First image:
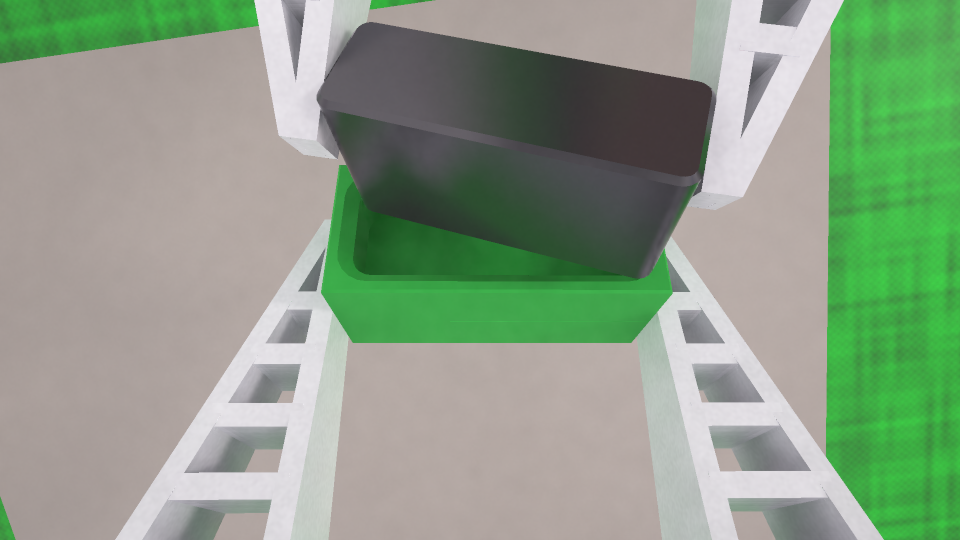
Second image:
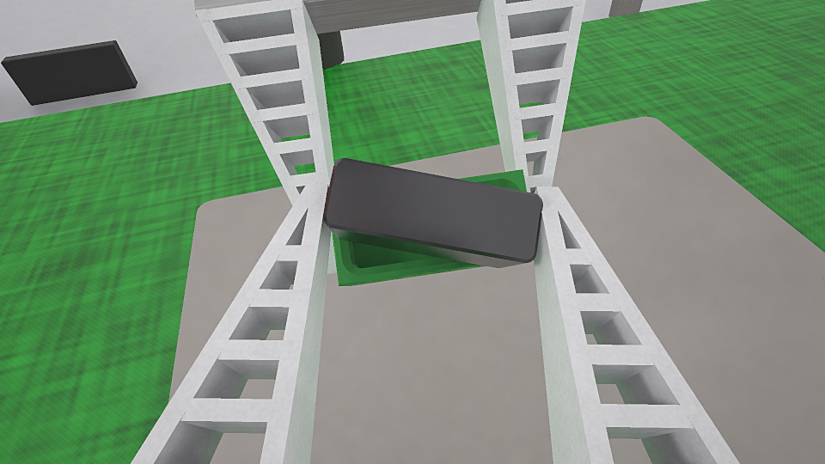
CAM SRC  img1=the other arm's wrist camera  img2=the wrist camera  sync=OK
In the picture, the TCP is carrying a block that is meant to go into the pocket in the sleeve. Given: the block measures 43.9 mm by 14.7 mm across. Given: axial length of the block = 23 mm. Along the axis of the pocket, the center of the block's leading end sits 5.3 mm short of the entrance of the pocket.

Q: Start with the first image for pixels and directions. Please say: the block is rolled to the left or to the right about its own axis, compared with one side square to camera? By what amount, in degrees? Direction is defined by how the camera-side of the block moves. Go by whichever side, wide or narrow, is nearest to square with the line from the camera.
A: Left, 17°
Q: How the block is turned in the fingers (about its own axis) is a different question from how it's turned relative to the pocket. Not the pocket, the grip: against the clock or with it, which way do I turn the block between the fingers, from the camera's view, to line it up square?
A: against
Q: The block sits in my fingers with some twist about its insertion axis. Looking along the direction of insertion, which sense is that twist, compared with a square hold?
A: Clockwise
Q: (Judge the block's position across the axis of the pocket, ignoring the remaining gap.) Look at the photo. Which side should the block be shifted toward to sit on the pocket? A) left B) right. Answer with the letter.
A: A
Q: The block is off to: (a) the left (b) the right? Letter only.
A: b
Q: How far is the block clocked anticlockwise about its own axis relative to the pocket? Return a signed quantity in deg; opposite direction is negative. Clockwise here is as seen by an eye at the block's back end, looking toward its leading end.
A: -18
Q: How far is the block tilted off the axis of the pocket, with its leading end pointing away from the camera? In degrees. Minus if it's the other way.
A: 0
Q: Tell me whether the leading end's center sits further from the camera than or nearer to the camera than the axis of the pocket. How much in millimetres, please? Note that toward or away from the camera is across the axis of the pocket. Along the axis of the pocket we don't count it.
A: Further, 0.4 mm
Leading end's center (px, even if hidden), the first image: (511, 204)
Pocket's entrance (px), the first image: (496, 224)
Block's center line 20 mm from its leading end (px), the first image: (510, 109)
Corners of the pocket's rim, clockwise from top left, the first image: (358, 181), (631, 182), (645, 269), (348, 269)
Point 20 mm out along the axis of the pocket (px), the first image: (502, 140)
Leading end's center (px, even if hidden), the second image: (425, 225)
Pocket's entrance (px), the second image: (432, 226)
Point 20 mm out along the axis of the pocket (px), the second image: (435, 214)
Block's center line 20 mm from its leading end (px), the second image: (433, 212)
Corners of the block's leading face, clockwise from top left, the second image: (346, 185), (510, 215), (503, 266), (336, 236)
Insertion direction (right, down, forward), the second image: [0.00, 0.12, 0.99]
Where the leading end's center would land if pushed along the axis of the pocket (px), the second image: (424, 228)
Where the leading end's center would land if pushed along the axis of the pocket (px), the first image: (509, 223)
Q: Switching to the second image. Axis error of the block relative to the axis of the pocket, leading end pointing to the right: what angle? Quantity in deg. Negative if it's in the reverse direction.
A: -4
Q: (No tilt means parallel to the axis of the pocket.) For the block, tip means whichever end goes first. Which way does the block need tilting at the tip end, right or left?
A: Right
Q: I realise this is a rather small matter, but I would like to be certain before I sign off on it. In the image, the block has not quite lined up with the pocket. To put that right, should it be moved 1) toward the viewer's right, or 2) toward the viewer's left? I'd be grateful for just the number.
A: 1
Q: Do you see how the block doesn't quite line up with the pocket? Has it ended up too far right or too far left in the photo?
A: It's ended up too far left.
